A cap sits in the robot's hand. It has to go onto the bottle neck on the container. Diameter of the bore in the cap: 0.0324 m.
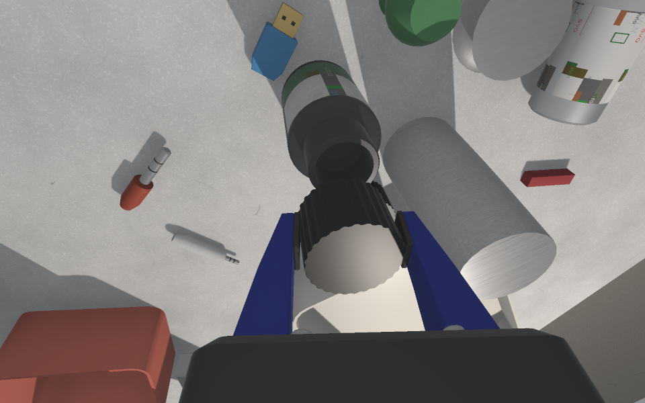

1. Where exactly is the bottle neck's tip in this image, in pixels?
(344, 168)
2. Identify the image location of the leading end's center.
(341, 214)
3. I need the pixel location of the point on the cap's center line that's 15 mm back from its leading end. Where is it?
(348, 240)
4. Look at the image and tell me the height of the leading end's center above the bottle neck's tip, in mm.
16.2 mm
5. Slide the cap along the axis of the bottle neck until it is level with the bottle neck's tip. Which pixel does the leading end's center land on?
(334, 191)
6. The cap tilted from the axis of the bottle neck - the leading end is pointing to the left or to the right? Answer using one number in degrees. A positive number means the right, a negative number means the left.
0
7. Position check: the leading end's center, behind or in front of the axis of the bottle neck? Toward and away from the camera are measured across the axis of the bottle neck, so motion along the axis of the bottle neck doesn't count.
behind
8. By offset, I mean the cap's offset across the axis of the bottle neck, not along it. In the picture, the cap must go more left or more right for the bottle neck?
More right
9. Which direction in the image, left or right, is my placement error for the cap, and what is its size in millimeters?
Left, 7.2 mm
